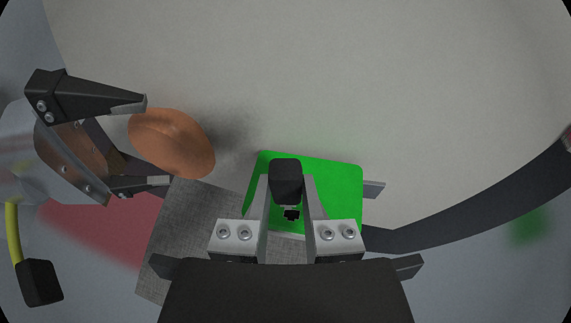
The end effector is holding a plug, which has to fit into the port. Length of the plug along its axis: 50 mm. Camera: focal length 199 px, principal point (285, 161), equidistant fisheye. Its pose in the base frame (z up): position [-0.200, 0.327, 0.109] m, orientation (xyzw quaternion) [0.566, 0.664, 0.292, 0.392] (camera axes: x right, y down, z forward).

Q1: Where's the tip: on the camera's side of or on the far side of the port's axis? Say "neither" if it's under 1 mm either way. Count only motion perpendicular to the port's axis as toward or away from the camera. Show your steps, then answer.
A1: Tip at (288, 202), port at (291, 213)
Gap along the axis ≈ 15.2 mm
Pushed straight in, it lands at (288, 209)
Its miss has a component of 4.2 px away from the camera
Scale that way ≈ 1.19 px/mm
Offset = 4.2 / 1.19 = 3.5 mm
Answer: far side
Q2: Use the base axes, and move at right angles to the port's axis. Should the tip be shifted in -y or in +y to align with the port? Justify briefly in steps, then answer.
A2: Move right ≈ 3.0 mm, along [-0.05, 0.99, -0.12]
Move away from the camera ≈ -3.6 mm, along [0.01, -0.12, -0.99]
y: 3.0 × 0.99 + -3.6 × -0.12 = 3.4 mm
Answer: +y
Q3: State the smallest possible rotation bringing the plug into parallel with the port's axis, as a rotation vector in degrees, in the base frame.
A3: [0, -1, -3]
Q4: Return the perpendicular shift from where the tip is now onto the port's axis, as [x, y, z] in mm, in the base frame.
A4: [-0.2, 3.4, 3.2]
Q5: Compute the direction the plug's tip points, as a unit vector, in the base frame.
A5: [0.99, 0.10, -0.01]
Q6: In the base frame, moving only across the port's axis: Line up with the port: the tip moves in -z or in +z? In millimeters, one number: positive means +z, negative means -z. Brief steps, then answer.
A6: Move right ≈ 3.0 mm, along [-0.05, 0.99, -0.12]
Move away from the camera ≈ -3.6 mm, along [0.01, -0.12, -0.99]
z: 3.0 × -0.12 + -3.6 × -0.99 = 3.2 mm
Answer: 3.2
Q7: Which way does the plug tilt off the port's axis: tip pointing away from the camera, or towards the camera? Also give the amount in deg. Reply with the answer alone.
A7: 0°
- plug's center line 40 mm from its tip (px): (285, 177)
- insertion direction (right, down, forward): [0.00, 0.53, 0.85]
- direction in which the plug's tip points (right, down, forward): [0.05, 0.53, 0.85]
